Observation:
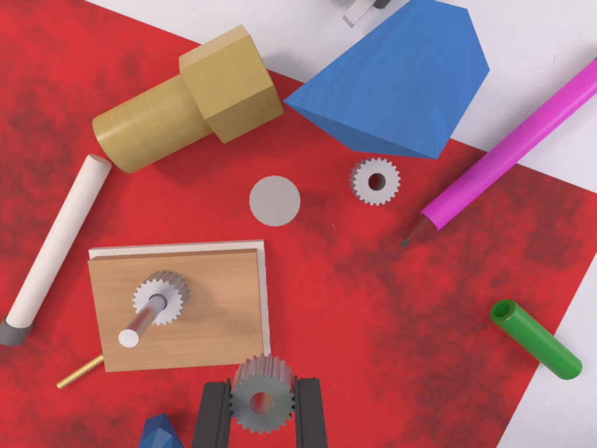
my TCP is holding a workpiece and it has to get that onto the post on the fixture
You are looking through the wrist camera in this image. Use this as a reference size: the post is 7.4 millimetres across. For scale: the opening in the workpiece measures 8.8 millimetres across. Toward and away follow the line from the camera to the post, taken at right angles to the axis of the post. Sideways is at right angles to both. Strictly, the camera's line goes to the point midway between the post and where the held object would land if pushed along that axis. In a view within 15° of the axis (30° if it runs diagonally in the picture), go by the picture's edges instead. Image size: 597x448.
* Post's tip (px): (128, 338)
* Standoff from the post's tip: 3 mm

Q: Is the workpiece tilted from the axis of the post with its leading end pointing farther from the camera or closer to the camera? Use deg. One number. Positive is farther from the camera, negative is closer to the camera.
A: 3
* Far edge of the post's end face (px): (125, 346)
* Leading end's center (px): (264, 381)
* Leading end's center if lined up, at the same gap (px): (124, 343)
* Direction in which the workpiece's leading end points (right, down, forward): [-0.03, -0.14, 0.99]

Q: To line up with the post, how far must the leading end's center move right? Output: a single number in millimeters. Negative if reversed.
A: -54

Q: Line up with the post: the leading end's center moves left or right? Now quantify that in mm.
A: Left, 54 mm
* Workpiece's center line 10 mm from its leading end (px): (262, 397)
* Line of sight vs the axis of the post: 35°
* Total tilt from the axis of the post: 4°
